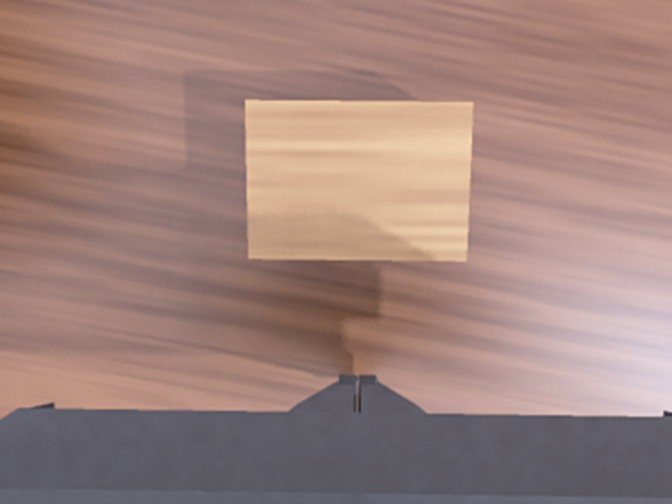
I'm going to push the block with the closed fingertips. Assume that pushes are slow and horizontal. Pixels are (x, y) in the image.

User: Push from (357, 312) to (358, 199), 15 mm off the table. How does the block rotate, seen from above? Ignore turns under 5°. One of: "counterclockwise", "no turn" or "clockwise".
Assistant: no turn
